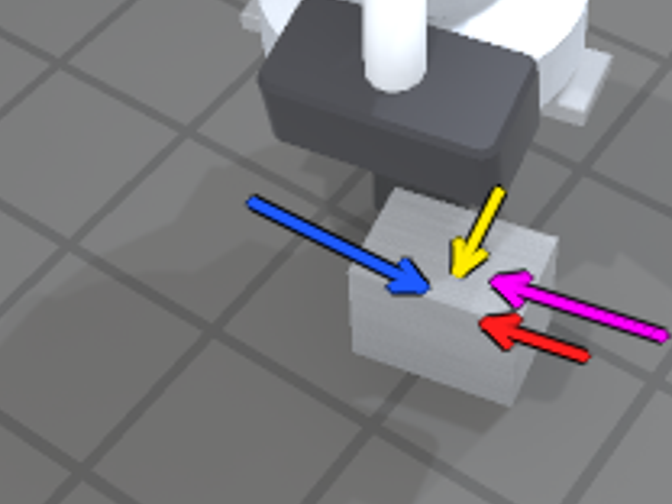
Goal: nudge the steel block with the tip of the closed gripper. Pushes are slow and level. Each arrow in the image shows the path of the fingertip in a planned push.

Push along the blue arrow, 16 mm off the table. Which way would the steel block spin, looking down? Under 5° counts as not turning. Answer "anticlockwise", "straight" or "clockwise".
straight
